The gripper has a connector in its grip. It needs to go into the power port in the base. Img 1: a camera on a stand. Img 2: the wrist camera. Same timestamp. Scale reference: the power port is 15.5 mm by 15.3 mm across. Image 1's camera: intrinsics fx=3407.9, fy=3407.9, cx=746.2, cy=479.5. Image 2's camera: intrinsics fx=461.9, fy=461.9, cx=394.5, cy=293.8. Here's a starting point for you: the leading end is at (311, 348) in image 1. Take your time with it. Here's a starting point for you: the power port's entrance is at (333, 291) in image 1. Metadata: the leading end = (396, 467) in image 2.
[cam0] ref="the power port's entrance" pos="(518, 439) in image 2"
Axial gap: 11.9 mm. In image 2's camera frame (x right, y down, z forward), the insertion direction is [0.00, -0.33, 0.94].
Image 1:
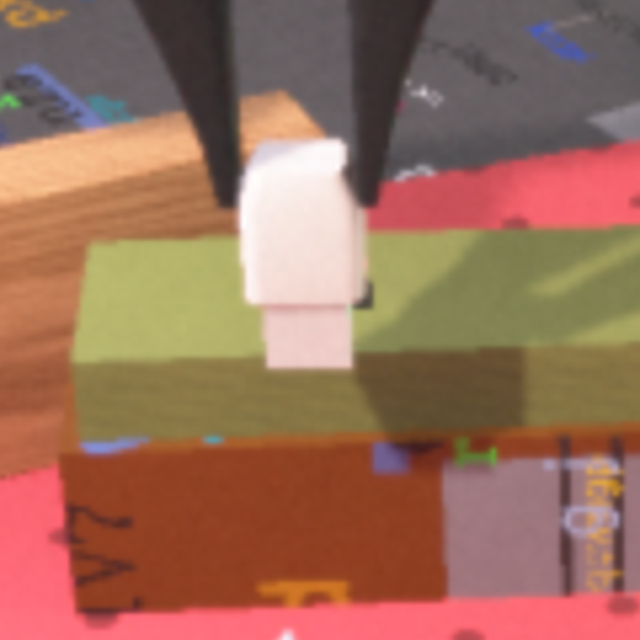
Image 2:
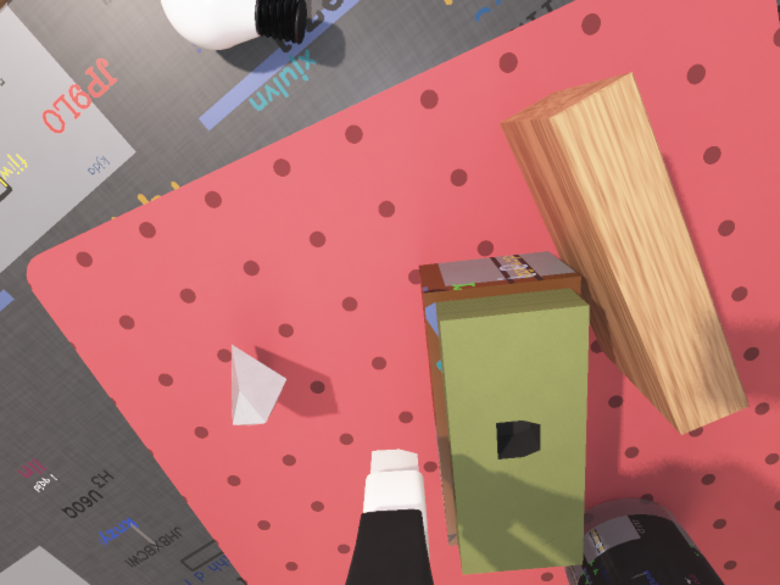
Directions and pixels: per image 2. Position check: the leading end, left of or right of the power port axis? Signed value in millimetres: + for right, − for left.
-42.6

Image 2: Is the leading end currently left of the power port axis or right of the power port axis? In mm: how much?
42.6 mm left

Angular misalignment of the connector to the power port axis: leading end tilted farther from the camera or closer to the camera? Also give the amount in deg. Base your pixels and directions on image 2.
0°

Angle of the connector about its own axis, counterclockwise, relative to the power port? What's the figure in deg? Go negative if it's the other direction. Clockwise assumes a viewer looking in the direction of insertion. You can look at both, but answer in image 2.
-2

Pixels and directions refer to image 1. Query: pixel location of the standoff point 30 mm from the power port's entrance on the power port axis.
(325, 150)

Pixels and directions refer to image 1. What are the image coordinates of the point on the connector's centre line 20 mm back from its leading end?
(305, 250)

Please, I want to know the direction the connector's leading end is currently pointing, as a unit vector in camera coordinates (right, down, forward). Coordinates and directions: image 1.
[-0.01, 0.85, 0.53]

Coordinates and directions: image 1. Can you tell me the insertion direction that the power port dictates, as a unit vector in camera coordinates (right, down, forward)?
[-0.01, 0.85, 0.53]

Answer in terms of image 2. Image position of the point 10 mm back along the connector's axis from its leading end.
(396, 489)

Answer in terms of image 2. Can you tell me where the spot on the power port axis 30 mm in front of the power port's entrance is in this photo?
(544, 504)

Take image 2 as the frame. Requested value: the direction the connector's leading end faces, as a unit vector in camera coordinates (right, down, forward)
[0.00, -0.33, 0.94]

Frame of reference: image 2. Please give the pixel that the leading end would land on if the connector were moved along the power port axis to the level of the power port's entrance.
(396, 444)

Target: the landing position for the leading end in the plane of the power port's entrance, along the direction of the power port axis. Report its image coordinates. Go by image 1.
(315, 406)

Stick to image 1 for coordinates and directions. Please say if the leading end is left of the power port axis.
Yes

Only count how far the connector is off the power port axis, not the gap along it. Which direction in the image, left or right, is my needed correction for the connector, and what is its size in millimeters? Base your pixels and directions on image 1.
Right, 4.7 mm
